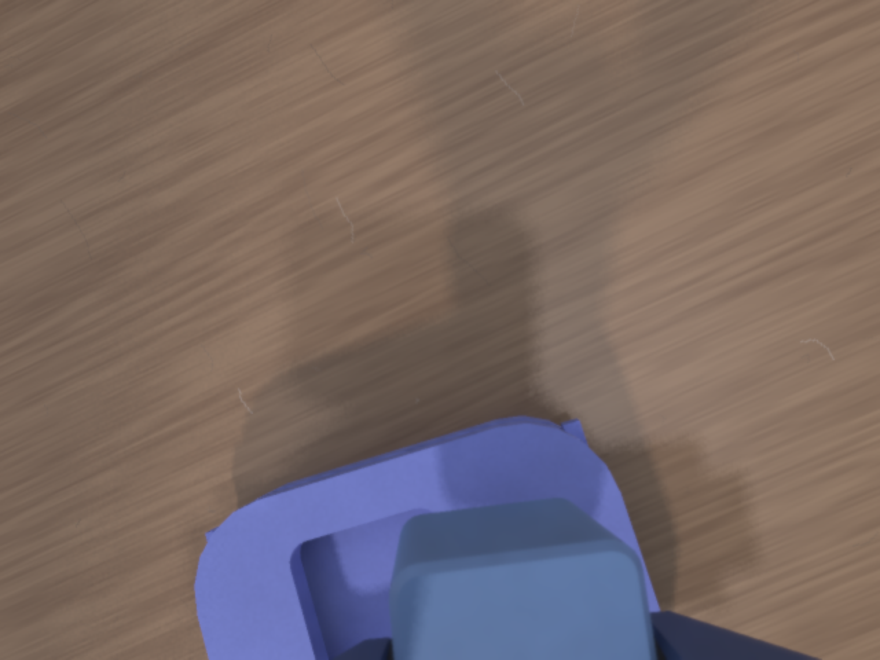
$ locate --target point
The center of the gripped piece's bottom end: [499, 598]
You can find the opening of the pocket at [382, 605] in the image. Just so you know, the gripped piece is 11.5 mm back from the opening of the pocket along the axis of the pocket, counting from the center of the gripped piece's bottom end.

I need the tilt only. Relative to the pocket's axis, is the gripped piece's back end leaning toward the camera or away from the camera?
Toward
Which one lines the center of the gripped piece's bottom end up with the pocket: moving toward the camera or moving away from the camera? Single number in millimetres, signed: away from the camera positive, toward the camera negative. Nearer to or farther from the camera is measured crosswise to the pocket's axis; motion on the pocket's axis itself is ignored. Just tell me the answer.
11.1
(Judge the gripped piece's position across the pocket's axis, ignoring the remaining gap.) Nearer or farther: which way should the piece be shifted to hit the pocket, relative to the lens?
Farther
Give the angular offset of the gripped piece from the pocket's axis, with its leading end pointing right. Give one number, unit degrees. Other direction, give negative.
-6
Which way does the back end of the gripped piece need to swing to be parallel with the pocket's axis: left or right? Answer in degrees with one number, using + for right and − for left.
-6
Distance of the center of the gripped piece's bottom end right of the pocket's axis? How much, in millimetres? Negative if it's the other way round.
17.1
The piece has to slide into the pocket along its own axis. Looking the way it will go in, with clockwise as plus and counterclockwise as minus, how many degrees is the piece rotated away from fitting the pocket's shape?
+11°
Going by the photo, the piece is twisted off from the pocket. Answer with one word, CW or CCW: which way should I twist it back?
CCW
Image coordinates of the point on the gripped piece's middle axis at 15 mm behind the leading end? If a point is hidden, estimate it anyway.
[516, 647]
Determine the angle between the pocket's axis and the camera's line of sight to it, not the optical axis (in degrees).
26°
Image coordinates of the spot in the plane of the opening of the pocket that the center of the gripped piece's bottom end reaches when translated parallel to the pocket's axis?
[498, 568]
